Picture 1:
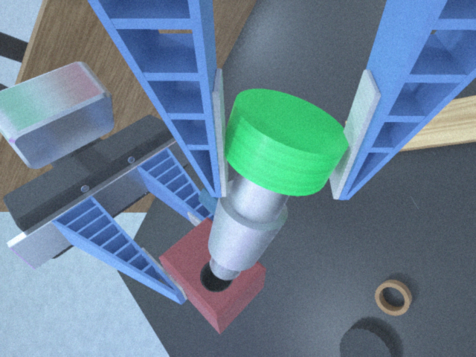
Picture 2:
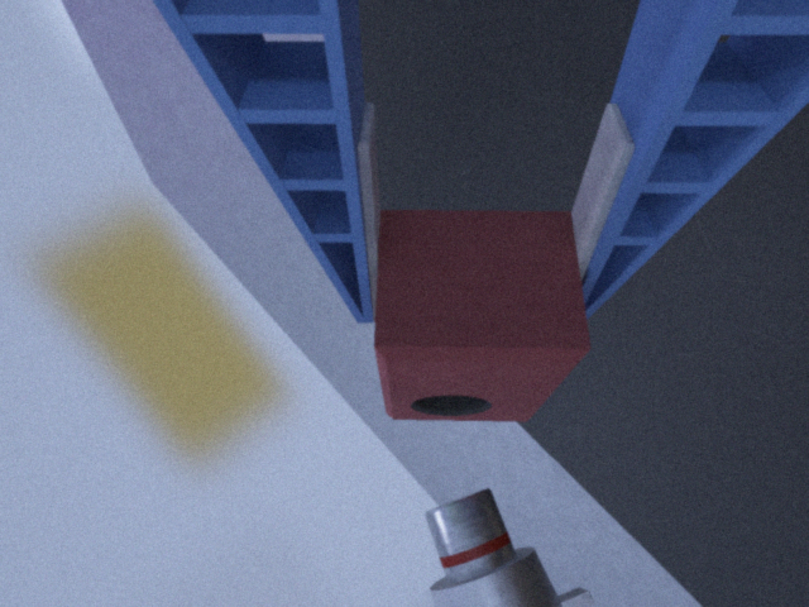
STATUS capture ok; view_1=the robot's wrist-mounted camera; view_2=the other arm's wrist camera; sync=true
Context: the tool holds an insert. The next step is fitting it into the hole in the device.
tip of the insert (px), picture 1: (225, 266)
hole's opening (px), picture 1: (217, 275)
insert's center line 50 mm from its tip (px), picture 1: (270, 166)
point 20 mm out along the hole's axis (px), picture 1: (213, 254)
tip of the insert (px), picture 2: (456, 499)
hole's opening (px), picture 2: (450, 406)
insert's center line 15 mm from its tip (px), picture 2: (490, 589)
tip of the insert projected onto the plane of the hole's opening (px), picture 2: (455, 413)
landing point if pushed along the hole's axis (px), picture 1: (226, 281)
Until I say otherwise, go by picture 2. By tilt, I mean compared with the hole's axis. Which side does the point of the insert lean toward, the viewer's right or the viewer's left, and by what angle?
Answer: The viewer's left, 20°
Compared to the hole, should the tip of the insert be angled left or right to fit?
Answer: Right.
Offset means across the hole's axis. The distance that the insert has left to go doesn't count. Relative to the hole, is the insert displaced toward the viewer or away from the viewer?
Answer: Away from the viewer
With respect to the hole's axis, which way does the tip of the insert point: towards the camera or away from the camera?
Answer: towards
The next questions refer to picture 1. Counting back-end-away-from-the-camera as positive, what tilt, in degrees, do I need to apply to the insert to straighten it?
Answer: -9 degrees
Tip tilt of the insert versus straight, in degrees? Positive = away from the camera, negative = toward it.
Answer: -9°
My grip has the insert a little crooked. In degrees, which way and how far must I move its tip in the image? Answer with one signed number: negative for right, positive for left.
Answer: -19°
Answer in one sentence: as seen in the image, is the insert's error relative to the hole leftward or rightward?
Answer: Its error is rightward.
